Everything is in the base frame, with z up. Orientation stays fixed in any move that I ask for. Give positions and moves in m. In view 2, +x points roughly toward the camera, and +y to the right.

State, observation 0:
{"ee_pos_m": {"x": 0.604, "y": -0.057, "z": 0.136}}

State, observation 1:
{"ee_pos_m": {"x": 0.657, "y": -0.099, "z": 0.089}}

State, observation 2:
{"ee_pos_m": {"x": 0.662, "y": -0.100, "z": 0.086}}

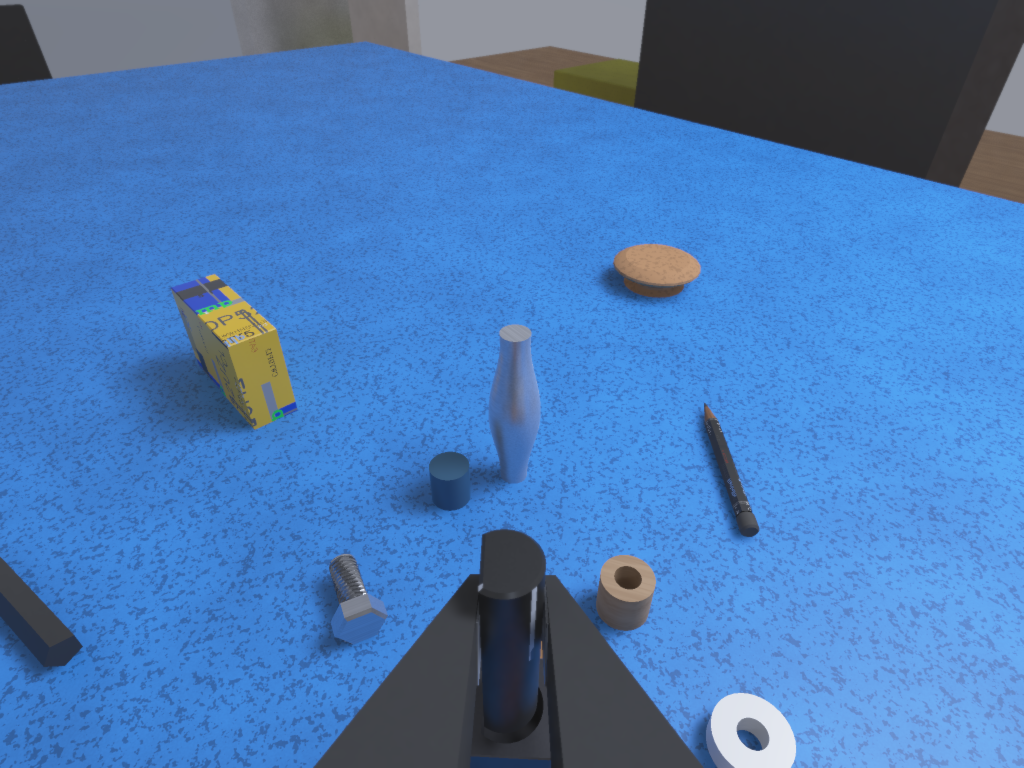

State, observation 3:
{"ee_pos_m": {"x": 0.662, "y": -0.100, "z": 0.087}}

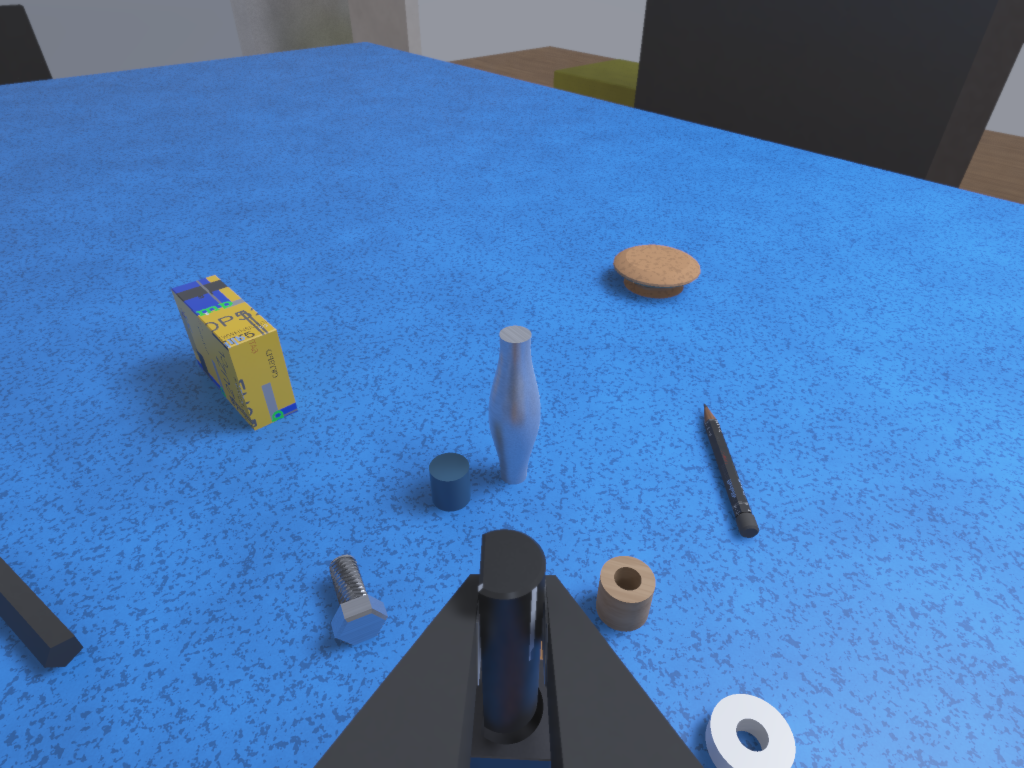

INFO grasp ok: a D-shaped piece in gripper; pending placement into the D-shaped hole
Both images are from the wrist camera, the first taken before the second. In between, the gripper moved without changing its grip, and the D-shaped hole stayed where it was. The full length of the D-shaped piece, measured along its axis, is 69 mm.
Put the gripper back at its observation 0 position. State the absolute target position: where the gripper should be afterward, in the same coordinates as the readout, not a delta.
{"x": 0.604, "y": -0.057, "z": 0.136}

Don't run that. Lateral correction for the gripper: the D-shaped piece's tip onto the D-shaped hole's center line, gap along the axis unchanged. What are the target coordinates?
{"x": 0.661, "y": -0.099, "z": 0.087}
